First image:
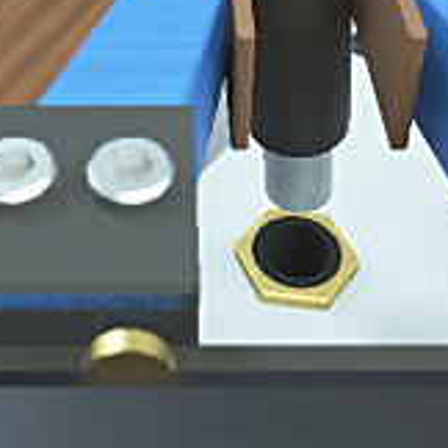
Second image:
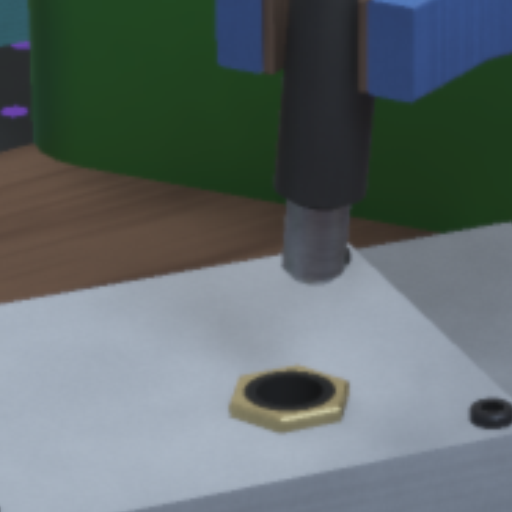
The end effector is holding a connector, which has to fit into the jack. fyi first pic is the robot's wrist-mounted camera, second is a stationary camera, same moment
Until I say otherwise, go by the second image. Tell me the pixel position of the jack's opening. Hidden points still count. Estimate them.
(289,391)
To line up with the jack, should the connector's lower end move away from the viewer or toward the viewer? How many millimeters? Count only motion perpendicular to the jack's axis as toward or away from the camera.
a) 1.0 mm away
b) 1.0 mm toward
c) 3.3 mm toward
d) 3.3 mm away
c
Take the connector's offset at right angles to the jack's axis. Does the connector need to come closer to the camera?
Yes.
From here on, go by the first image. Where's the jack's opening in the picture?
(296,250)
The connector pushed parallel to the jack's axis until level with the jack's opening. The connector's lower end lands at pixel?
(290,276)
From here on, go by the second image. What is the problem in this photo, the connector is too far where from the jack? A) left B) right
B
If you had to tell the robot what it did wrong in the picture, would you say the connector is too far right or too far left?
I'd say it's too far right.
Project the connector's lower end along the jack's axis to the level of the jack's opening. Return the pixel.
(313,380)
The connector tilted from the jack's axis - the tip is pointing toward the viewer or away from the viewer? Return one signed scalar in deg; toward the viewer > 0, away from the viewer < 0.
-1
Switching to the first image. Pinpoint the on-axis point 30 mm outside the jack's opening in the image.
(312,99)
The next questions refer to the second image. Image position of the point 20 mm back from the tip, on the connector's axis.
(323,150)
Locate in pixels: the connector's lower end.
(312,275)
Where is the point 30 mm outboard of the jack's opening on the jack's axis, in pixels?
(287,203)
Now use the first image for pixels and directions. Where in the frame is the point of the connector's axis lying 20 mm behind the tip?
(296,84)
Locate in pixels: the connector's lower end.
(298,193)
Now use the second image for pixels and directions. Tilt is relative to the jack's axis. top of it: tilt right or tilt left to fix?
left
